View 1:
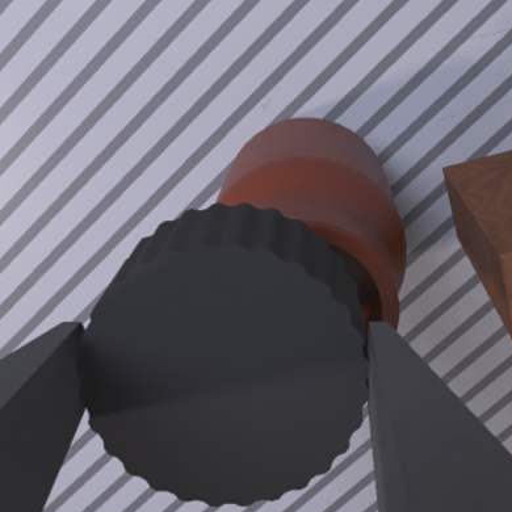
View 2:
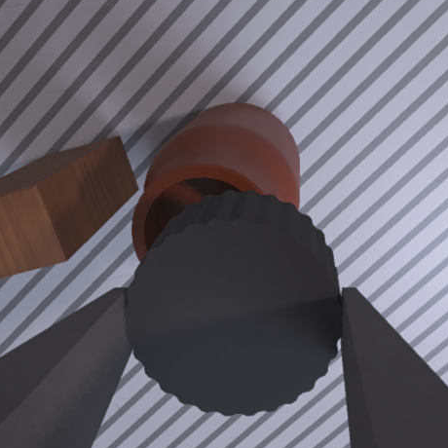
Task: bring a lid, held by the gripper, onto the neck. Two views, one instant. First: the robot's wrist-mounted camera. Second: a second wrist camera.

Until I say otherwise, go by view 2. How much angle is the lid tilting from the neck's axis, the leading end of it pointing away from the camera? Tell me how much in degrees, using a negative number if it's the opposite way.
0

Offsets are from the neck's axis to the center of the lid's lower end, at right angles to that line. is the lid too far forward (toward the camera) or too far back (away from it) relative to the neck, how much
too far back, 1.2 mm

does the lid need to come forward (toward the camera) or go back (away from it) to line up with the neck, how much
forward, 1.2 mm

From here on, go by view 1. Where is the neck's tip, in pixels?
[302, 315]

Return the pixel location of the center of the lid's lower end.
[236, 324]

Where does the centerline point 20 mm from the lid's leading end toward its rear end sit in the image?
[225, 375]

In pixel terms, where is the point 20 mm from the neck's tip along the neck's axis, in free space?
[300, 359]

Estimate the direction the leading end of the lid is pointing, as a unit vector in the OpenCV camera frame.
[0.00, -0.32, 0.95]

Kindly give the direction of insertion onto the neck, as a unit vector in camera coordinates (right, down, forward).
[0.00, -0.32, 0.95]

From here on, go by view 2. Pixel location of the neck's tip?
[205, 236]

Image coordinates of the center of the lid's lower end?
[243, 280]

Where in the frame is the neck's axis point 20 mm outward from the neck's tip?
[192, 264]

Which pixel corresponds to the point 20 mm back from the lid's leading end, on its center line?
[235, 318]

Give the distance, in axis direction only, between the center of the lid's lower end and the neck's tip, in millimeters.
16.8 mm

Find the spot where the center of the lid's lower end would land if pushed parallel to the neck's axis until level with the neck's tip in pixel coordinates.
[249, 256]

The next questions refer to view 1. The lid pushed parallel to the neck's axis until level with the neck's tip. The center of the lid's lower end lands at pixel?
[244, 289]
